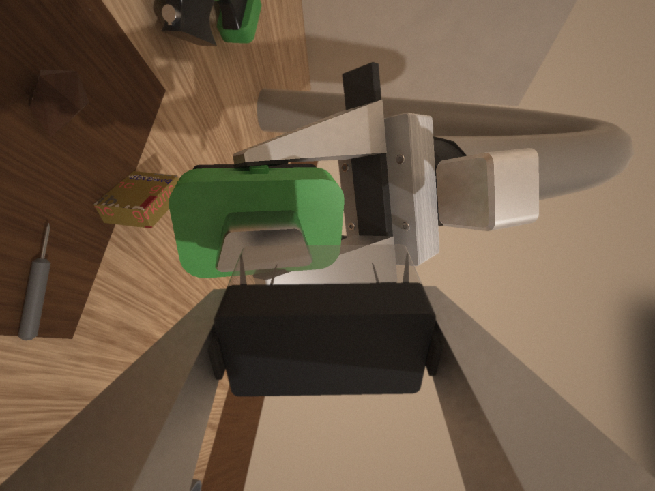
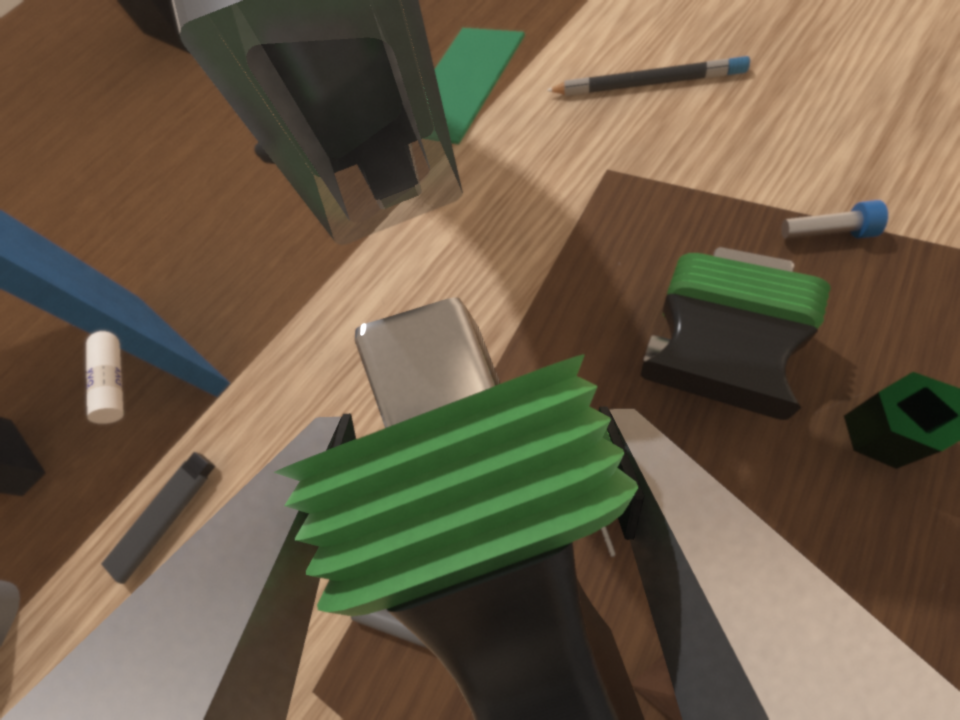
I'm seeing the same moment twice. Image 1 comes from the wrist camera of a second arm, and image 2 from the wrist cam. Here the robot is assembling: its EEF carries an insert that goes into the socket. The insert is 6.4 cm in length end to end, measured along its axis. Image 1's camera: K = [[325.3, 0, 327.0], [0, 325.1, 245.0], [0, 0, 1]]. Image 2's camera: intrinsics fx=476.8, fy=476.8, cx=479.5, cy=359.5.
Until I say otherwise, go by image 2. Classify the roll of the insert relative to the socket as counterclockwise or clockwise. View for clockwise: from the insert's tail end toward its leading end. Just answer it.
Counterclockwise

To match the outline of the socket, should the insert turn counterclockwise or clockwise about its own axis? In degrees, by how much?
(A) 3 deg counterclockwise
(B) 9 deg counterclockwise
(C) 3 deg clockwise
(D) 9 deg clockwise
C
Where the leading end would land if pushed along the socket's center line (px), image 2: (388, 222)

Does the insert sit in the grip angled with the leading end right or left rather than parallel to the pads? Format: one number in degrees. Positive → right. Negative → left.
-19
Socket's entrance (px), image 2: (361, 138)
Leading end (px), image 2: (426, 326)
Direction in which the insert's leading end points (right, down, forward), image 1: [0.22, 0.49, -0.85]
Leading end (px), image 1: (265, 250)
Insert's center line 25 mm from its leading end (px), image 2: (482, 477)
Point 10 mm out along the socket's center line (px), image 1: (324, 262)
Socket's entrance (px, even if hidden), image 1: (324, 284)
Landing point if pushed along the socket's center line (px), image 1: (253, 291)

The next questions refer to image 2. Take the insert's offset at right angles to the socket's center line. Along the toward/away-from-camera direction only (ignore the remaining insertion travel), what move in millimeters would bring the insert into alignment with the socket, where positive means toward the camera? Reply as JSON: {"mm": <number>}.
{"mm": 18.9}

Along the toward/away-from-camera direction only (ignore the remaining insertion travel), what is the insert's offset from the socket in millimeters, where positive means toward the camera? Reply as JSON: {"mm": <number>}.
{"mm": -18.9}
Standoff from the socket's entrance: 20.6 mm
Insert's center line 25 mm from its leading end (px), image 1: (261, 217)

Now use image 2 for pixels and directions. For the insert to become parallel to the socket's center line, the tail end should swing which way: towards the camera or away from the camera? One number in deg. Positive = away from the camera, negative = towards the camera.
-12

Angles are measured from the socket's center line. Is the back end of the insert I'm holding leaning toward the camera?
No.
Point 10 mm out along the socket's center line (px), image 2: (383, 197)
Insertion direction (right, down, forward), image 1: [0.01, 0.51, -0.86]
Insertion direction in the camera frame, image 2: [-0.35, -0.89, 0.30]

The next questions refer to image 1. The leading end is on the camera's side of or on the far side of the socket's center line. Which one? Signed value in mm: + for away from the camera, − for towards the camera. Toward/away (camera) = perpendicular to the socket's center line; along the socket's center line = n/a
5.4

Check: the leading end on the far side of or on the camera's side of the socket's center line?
Far side
